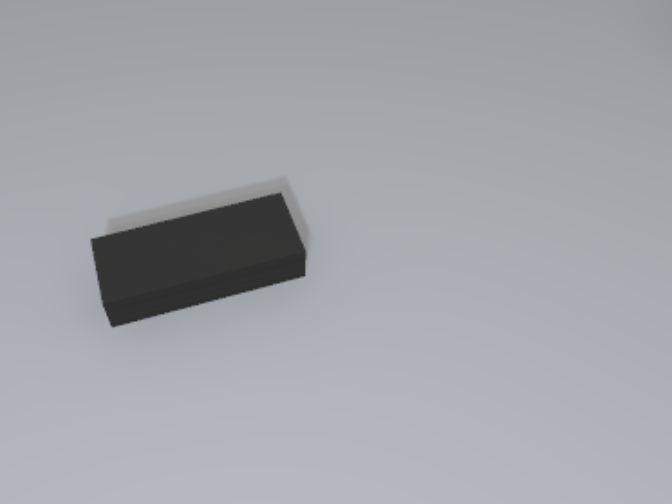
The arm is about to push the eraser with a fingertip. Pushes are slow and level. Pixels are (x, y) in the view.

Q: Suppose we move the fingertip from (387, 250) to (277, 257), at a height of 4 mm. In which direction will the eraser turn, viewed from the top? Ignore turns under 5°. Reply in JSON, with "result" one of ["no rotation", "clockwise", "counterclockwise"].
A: {"result": "no rotation"}
